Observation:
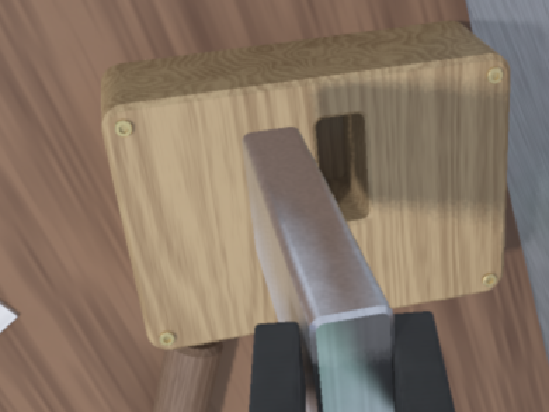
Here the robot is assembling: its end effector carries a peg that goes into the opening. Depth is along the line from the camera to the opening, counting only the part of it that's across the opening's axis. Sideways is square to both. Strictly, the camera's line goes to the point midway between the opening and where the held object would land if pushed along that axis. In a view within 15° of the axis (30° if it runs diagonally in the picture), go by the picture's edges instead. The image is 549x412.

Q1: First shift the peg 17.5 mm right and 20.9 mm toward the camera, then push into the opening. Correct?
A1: No. That move goes the wrong way. Shift the peg 17.5 mm right and 20.9 mm away from the camera. Then push it straight in.
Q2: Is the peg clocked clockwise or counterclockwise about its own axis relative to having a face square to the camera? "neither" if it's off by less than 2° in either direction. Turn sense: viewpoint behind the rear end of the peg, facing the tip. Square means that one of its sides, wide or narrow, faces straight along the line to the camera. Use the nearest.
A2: Clockwise
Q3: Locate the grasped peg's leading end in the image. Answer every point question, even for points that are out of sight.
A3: (277, 192)
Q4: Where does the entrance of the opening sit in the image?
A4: (344, 171)
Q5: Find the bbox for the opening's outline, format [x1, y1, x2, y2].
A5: [315, 113, 371, 227]
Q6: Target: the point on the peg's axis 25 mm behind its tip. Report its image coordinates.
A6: (297, 242)
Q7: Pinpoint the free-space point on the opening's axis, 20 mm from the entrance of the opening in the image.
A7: (361, 202)
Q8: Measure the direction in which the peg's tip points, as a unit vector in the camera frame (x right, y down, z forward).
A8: [-0.23, -0.52, 0.82]
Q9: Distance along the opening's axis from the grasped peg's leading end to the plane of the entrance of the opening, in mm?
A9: 35.5 mm
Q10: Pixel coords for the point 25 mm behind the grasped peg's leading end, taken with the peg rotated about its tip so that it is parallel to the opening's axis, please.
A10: (297, 242)
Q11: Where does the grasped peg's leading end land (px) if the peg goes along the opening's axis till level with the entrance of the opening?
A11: (254, 136)
